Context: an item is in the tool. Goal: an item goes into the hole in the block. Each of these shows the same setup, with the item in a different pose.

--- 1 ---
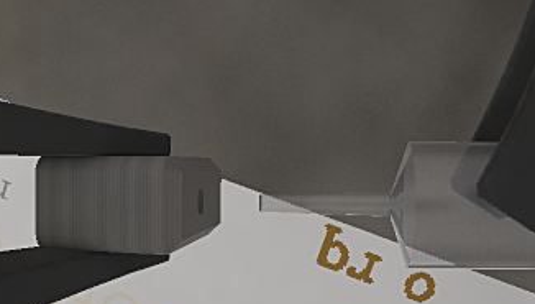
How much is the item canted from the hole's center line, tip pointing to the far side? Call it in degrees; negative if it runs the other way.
0

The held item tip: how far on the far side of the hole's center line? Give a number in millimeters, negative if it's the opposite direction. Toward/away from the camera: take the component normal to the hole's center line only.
0
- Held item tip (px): (260, 202)
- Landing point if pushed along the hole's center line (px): (200, 201)

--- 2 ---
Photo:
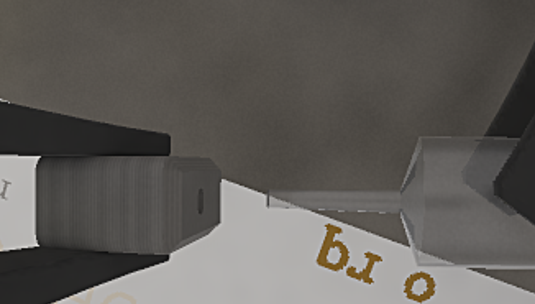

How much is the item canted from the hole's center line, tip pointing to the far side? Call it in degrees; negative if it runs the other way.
2

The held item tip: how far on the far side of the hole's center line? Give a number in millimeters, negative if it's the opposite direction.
-2
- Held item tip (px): (267, 198)
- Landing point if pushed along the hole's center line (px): (198, 197)

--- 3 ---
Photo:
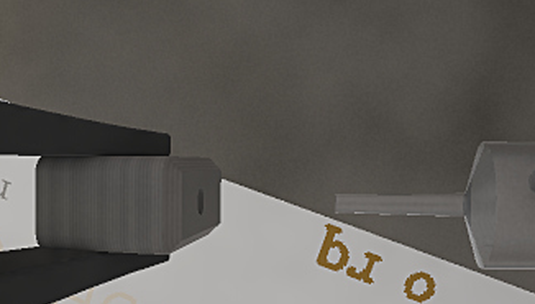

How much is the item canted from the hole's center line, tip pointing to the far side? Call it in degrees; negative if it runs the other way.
0

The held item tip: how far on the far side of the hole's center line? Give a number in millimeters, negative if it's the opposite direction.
0
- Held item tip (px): (335, 203)
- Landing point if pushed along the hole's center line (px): (200, 200)

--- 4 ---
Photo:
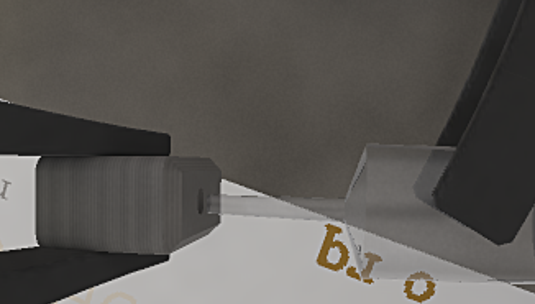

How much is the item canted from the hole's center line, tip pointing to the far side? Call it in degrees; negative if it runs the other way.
0

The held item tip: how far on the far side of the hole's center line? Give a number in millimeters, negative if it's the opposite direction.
-6
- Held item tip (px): (208, 203)
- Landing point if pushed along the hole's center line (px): (192, 203)

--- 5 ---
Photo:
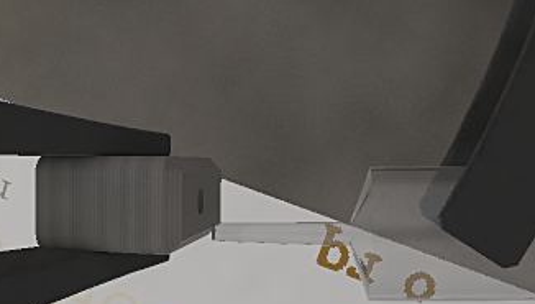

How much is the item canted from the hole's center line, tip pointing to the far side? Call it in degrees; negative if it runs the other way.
0

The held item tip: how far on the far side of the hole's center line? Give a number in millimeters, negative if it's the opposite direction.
-6
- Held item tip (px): (213, 231)
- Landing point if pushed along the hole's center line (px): (191, 230)

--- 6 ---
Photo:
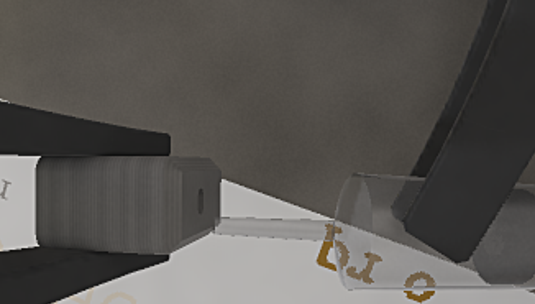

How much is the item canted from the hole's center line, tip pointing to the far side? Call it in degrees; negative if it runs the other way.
-19

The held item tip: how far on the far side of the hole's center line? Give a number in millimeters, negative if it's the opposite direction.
0
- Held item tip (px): (213, 225)
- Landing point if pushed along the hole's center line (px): (200, 225)

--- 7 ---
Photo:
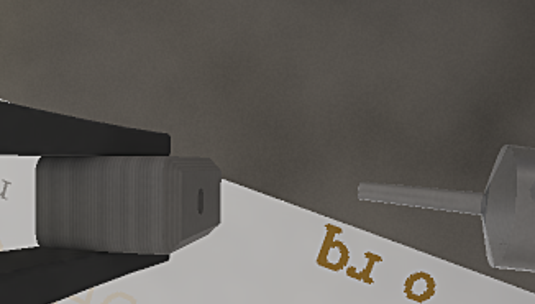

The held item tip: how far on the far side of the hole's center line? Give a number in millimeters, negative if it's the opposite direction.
2
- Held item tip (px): (358, 190)
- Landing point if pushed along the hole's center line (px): (204, 187)

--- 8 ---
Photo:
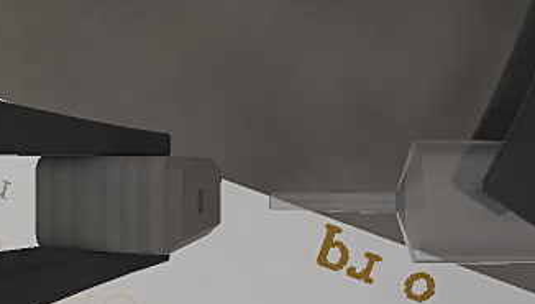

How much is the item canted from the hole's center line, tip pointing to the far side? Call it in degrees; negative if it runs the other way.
-3

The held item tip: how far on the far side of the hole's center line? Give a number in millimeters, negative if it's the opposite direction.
2
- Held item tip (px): (269, 201)
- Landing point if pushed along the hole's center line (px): (203, 199)
